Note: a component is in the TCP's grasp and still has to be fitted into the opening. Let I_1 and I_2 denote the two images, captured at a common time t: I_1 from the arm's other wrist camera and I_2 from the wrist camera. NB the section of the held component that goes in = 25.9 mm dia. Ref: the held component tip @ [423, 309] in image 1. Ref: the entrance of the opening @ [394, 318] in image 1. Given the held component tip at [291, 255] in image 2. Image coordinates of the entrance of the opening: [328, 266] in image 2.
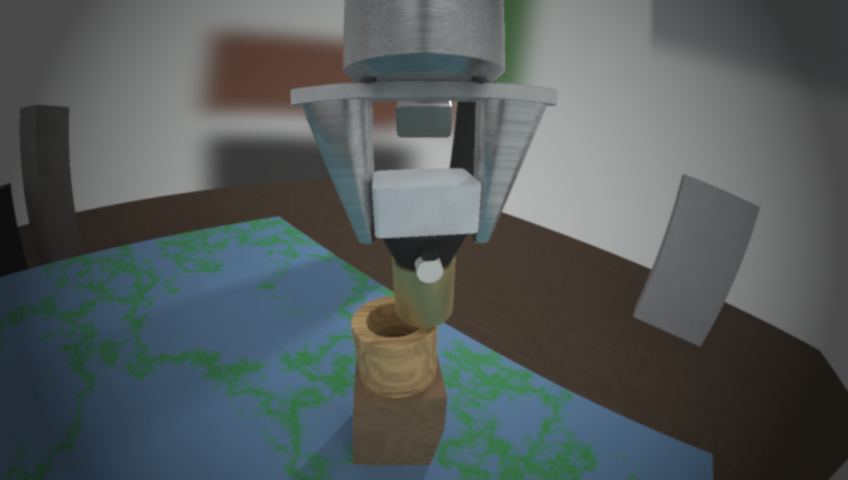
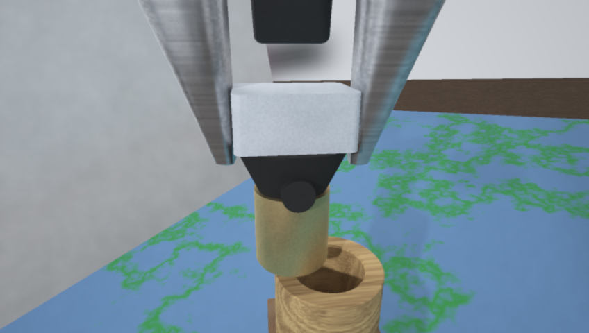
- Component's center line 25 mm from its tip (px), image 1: [423, 262]
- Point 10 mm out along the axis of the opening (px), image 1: [393, 300]
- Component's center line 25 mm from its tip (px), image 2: [291, 193]
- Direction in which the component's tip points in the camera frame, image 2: [0.00, 0.95, 0.32]
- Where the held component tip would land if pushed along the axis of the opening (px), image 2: [291, 266]
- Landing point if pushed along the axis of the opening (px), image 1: [423, 318]
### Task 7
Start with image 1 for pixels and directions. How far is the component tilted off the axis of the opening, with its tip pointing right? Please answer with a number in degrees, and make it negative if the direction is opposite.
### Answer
0
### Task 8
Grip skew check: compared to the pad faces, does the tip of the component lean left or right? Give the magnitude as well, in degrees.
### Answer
0°
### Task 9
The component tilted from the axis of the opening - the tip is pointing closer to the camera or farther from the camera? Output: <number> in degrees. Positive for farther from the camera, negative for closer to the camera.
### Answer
3
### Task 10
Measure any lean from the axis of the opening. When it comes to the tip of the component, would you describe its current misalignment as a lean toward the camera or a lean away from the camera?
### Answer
Away
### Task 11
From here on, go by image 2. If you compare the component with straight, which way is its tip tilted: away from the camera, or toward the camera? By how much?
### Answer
Toward the camera, 3 degrees
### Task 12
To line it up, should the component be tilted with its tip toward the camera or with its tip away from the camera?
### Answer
Tilt it 3° with its tip away from the camera.
